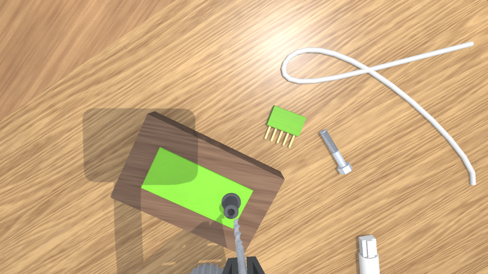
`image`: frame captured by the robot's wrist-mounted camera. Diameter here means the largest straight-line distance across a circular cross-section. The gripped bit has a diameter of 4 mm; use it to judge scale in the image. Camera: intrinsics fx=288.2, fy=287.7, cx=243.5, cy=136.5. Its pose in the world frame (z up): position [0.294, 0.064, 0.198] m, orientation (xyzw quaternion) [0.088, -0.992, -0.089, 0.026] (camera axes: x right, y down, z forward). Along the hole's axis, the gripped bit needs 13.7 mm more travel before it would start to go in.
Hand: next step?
Swing the gripped bit's tail end 2 degrees left and 3 degrees away from the camera, pivoting on its leading end. Move the gripped bit 3 mm left and 1 mm away from the camera. Then guide it straight in.
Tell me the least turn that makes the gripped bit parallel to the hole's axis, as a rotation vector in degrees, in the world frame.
[-4, 2, 0]
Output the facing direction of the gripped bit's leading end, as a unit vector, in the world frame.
[0.03, 0.06, -1.00]
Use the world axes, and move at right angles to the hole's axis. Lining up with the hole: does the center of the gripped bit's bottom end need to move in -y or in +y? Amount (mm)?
1 mm +y
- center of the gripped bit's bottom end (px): [236, 220]
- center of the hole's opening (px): [231, 212]
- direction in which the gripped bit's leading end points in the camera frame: [-0.08, -0.13, 0.99]
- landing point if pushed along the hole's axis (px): [235, 211]
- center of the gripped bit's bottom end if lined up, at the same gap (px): [230, 221]
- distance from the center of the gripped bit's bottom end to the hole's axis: 3 mm
